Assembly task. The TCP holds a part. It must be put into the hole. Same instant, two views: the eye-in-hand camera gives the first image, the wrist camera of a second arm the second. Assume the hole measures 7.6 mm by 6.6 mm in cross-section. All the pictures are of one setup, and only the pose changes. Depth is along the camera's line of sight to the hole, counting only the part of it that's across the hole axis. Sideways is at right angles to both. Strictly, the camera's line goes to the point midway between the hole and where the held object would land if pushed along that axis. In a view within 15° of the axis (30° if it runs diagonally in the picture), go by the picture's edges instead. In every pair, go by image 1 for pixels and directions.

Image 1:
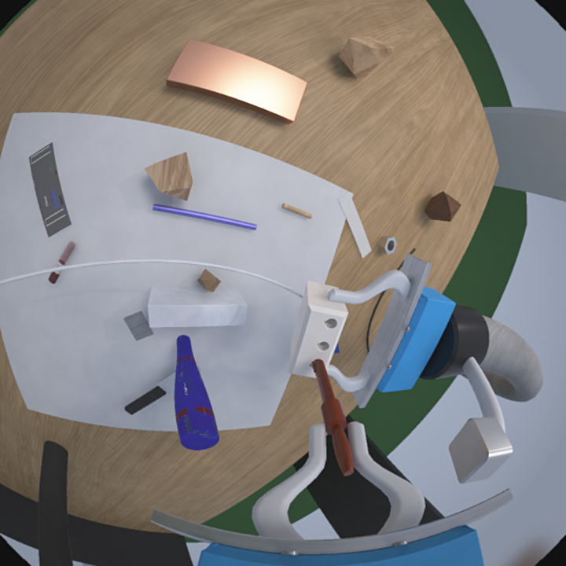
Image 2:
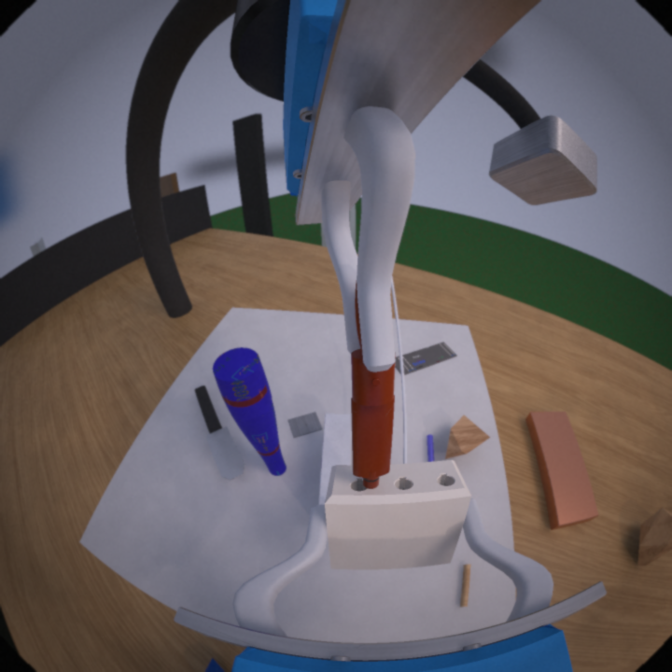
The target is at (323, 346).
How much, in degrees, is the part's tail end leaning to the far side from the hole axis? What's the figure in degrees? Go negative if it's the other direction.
+2

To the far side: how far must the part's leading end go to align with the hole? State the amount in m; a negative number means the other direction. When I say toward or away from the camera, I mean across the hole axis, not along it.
-0.0112

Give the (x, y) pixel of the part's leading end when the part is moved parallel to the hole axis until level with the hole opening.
(317, 361)

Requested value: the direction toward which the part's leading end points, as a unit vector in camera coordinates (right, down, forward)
[-0.06, -0.34, 0.94]

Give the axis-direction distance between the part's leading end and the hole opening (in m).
0.0005

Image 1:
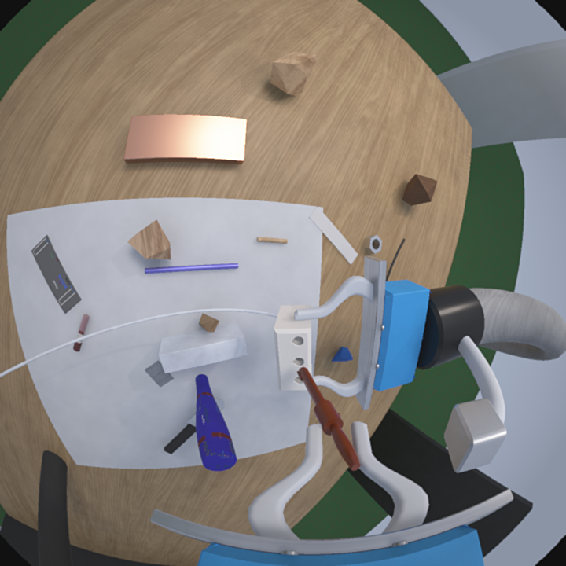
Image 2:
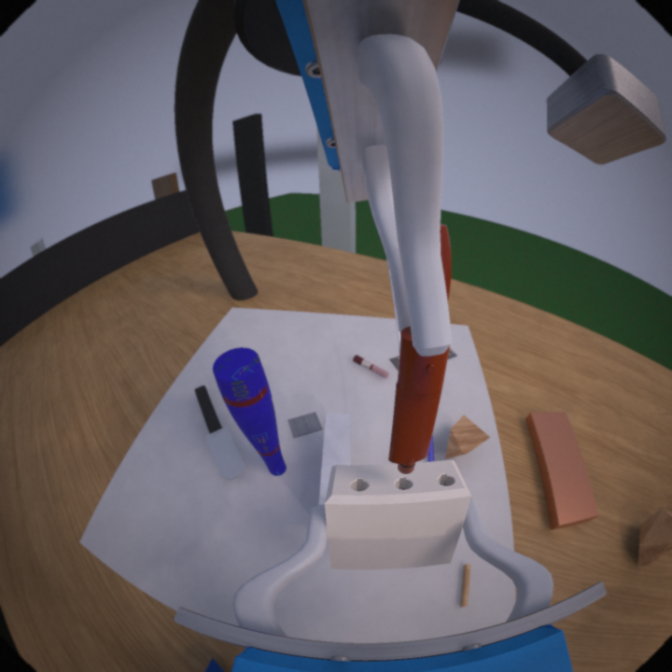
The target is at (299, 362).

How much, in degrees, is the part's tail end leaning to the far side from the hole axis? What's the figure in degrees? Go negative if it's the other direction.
-2

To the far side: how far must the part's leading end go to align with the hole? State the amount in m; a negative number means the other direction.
0.0000

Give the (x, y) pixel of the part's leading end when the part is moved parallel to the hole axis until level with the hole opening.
(303, 362)

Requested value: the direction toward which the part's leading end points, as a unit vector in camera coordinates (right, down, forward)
[-0.21, -0.22, 0.95]

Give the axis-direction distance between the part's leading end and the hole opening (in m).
0.0095

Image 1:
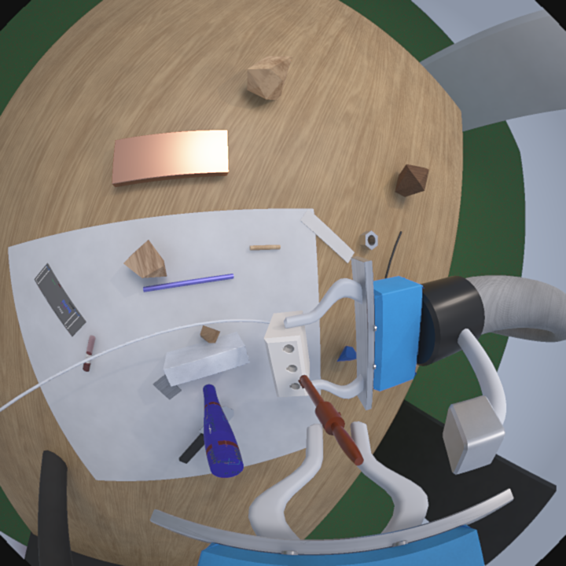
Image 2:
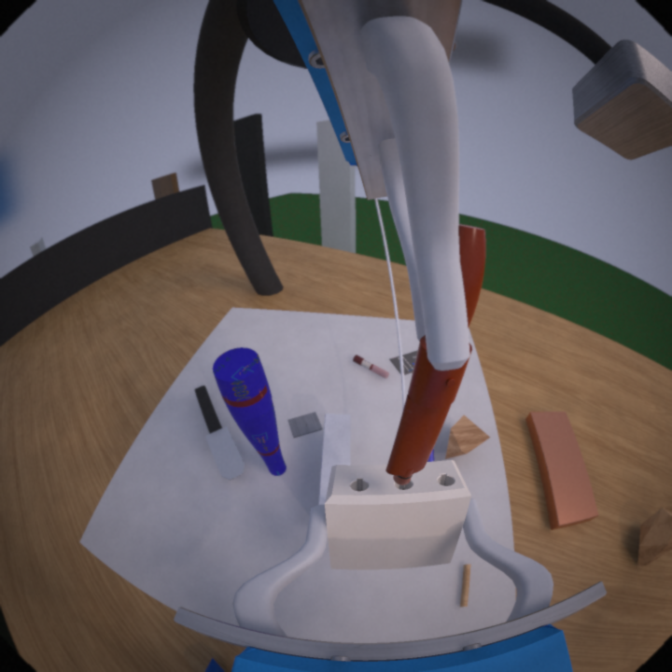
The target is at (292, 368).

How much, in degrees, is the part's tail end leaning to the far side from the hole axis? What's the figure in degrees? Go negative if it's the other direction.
-11

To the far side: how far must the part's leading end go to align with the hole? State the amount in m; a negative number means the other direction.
-0.0006

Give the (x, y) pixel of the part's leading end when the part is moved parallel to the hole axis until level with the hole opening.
(304, 370)

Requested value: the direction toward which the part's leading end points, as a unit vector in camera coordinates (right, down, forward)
[-0.21, -0.10, 0.97]

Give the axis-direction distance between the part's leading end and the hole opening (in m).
0.0089

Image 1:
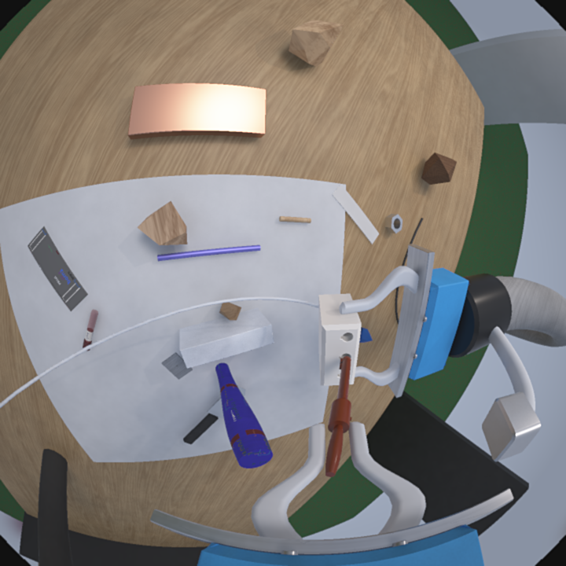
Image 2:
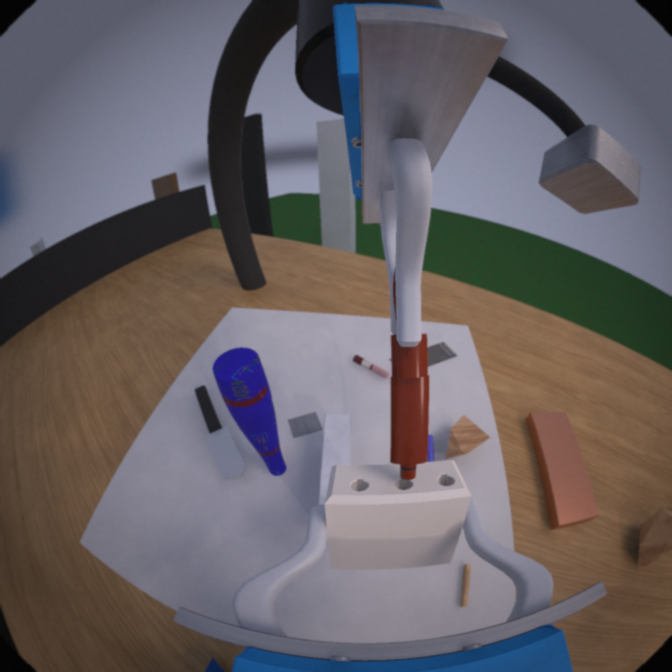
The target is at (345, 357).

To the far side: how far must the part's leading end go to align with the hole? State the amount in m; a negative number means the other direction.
+0.0013

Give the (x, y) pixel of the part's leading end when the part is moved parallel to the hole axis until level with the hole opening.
(345, 356)

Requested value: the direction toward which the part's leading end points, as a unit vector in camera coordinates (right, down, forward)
[0.27, -0.38, 0.88]

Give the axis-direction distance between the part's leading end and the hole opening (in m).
0.0034

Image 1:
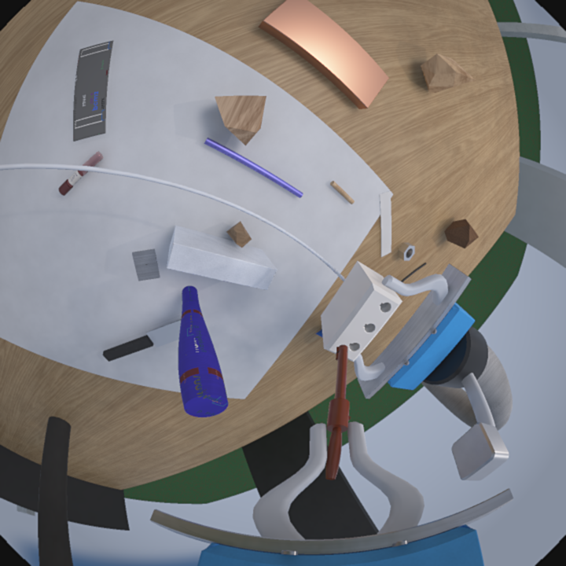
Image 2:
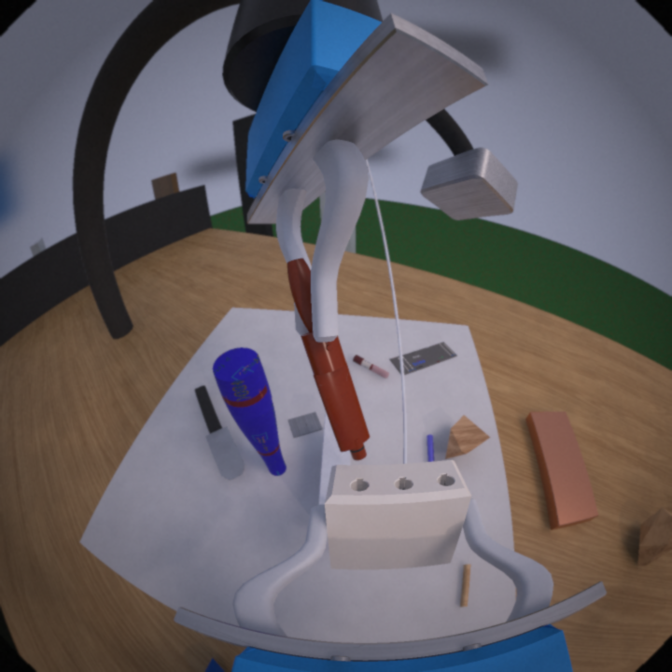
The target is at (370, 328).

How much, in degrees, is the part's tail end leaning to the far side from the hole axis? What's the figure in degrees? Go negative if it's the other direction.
+10

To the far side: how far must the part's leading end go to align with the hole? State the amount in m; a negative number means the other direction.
-0.0028

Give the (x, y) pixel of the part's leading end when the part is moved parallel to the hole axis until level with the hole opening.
(341, 341)

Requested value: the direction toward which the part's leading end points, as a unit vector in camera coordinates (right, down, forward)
[0.21, -0.57, 0.79]

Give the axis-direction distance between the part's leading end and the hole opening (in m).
0.0065

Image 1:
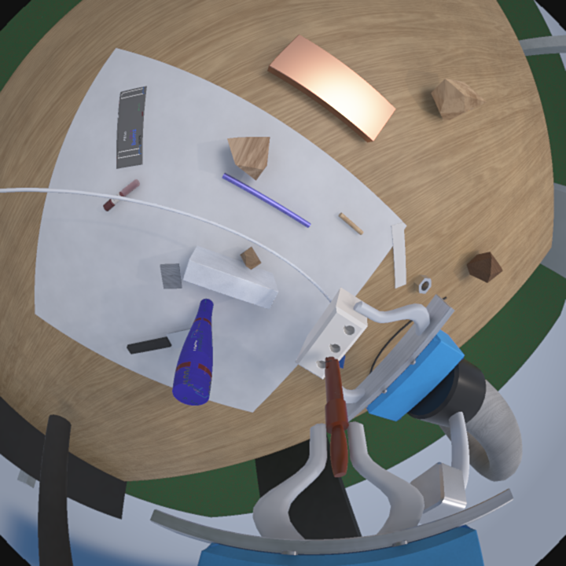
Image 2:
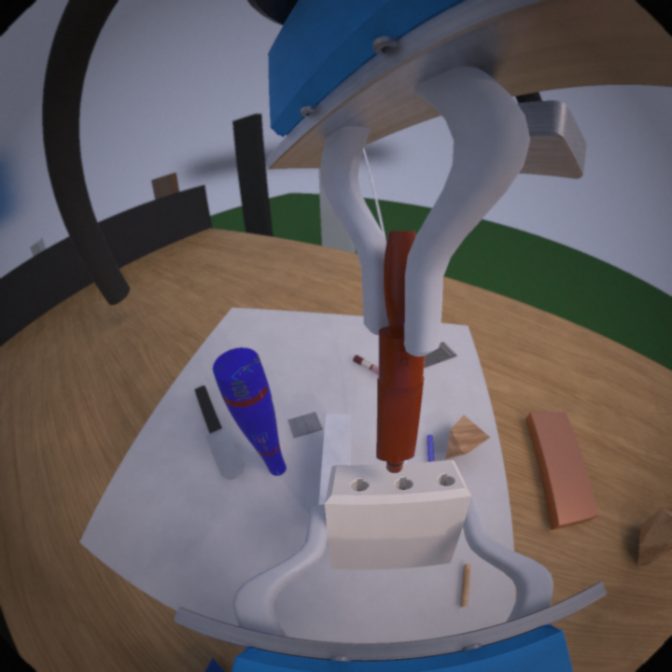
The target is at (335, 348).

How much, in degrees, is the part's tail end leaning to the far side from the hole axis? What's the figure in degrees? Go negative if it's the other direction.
+6

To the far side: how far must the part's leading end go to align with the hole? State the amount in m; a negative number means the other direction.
-0.0037

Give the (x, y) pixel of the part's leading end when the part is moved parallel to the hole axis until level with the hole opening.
(332, 353)

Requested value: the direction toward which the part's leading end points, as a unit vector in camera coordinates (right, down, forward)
[0.09, -0.38, 0.92]

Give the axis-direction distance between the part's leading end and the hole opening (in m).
0.0082
